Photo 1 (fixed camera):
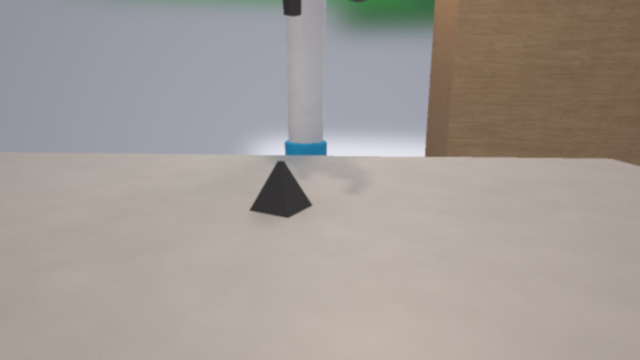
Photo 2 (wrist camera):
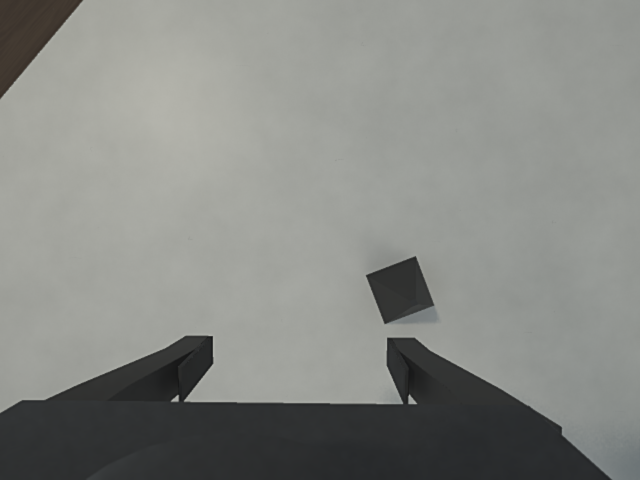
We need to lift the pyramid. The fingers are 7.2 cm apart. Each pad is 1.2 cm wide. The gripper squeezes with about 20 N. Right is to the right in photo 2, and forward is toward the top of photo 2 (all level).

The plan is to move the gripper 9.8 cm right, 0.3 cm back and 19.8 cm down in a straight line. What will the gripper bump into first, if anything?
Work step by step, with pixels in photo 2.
Path of the gripper's tip: (299, 350) to (415, 281)
Height above the table: 19.6 cm to -0.2 cm
After 20.7 cm, a finger hits the pyramid at (373, 279).
Answer: The pyramid
